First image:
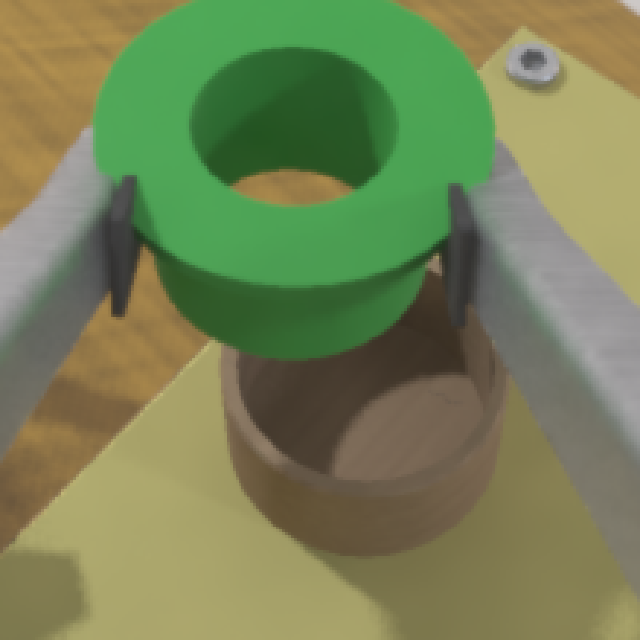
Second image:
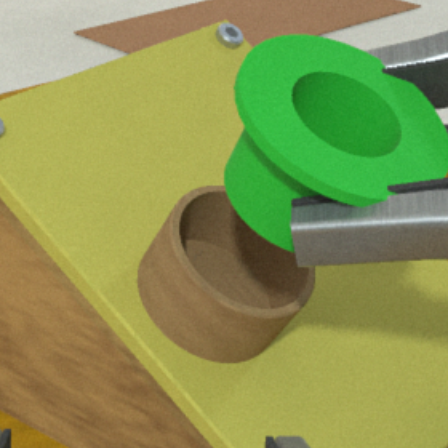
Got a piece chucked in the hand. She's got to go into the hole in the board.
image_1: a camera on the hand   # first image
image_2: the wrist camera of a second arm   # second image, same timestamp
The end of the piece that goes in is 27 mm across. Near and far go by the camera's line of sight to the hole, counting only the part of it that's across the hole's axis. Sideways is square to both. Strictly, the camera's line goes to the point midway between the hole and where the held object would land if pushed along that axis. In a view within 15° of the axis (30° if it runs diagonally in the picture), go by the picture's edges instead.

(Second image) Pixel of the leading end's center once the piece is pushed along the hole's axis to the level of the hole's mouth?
[237, 275]
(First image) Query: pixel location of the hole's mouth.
[364, 362]
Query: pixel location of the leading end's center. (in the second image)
[297, 197]
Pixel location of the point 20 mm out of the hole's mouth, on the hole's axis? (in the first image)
[367, 266]
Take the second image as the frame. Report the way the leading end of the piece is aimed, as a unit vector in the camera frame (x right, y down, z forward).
[-0.29, 0.50, 0.81]
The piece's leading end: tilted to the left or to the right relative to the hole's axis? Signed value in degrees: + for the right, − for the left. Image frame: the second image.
6
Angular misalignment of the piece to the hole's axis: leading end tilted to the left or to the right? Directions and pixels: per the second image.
right
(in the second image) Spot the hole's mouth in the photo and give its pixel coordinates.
[245, 248]
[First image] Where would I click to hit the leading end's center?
[290, 244]
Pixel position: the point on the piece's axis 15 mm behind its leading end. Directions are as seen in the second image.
[337, 129]
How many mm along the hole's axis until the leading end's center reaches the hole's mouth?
22.2 mm
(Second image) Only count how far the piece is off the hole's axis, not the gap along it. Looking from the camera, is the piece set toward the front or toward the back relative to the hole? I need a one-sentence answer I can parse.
It is set toward the front.
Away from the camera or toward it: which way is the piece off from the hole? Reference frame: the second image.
toward
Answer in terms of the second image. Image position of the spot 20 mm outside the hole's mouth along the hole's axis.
[298, 177]
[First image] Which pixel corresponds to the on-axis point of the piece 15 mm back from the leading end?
[293, 146]
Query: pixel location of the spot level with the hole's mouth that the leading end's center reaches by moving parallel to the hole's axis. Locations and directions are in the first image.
[294, 352]
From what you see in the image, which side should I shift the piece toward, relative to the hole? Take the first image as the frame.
The right
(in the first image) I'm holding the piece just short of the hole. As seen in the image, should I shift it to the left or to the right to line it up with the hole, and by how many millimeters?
To the right, 7.5 mm
